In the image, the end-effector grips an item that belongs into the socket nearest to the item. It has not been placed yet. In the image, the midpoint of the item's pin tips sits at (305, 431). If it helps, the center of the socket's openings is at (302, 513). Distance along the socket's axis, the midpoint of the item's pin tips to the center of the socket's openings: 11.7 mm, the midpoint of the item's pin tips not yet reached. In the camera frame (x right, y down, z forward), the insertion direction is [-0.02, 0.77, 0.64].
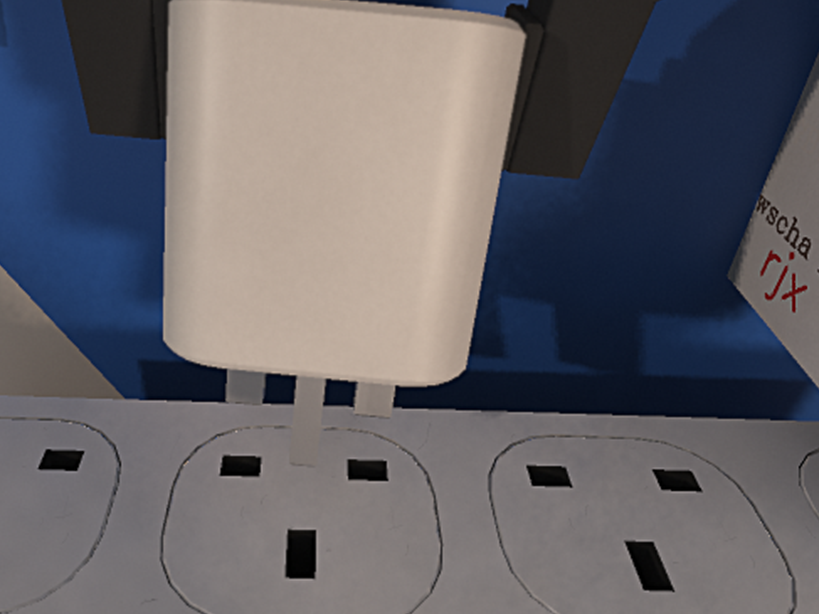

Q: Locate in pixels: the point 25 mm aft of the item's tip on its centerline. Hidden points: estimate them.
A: (320, 280)
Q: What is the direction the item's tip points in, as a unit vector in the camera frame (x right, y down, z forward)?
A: [-0.09, 0.94, 0.33]
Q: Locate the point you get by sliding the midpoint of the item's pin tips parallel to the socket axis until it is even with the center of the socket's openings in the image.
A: (304, 478)
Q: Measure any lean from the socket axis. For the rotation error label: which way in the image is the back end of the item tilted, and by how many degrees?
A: Right, 4°
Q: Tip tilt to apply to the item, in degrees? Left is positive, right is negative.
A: -4°
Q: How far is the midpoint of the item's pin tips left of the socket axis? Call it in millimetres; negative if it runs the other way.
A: 0
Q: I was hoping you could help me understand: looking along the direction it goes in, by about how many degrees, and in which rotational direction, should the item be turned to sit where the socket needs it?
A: 2° counterclockwise
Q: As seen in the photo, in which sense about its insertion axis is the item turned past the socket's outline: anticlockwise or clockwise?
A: clockwise
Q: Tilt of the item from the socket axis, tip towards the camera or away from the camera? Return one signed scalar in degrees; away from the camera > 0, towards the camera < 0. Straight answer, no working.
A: -20
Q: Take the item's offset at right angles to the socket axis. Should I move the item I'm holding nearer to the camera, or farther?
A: I should move it nearer.
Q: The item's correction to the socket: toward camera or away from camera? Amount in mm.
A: Toward camera, 7 mm.
